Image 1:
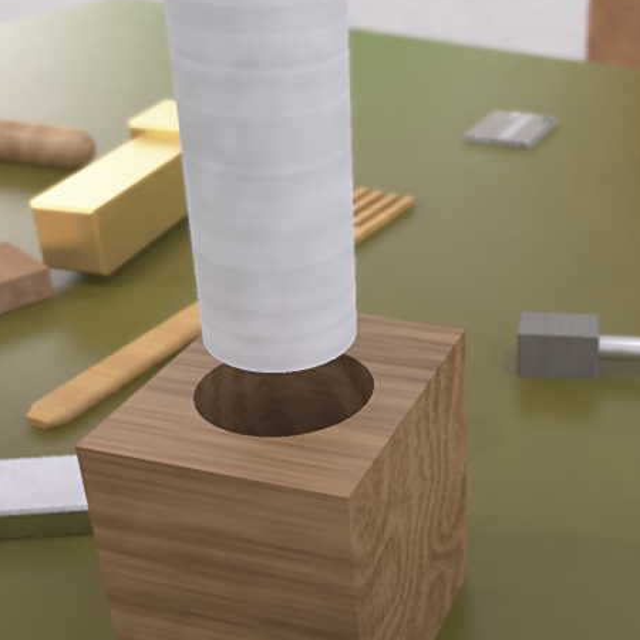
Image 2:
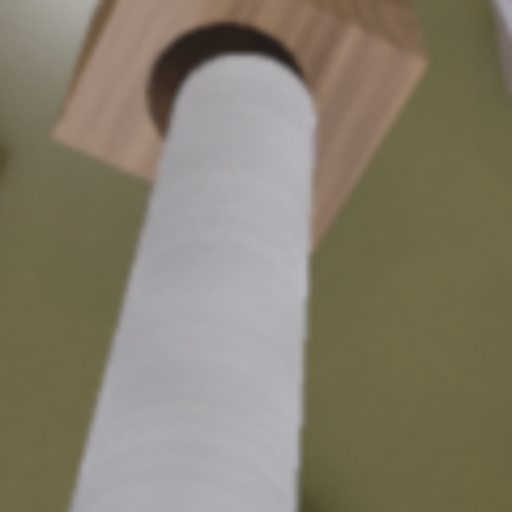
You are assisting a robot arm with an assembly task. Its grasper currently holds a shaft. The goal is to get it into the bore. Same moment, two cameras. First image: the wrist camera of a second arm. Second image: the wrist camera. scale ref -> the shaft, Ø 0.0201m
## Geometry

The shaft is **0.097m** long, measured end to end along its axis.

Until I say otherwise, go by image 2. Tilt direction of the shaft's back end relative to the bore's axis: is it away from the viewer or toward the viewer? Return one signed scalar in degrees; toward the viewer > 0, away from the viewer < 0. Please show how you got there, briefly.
If it were straight, the shaft would be seen about 26° from end-on
It's seen about 28° from end-on
Its back end leans 28 - 26 = 2° away from the viewer, so its tip points toward the viewer
So: -2

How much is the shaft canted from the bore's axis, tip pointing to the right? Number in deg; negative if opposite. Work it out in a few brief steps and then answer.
Tip at (244, 119)
50 mm back along its center line: (212, 330)
If it were straight, that would be at (238, 320)
The difference has a component of 25.5 px to the left
At about 9.19 px/mm, that's 25.5 / 9.19 = 2.8 mm
Its back end leans asin(2.8 / 50) = 3° that way, so its tip points to the right
So: +3
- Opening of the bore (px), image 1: (284, 388)
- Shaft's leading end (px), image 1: (280, 331)
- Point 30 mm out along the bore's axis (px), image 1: (263, 174)
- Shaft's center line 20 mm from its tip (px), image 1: (270, 191)
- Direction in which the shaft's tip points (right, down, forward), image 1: [-0.05, 0.84, 0.55]
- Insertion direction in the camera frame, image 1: [-0.01, 0.86, 0.50]
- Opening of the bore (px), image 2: (226, 97)
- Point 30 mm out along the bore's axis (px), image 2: (220, 197)
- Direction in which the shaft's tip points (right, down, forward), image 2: [0.02, -0.50, 0.87]
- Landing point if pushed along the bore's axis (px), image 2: (245, 98)
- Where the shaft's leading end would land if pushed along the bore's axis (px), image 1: (285, 378)
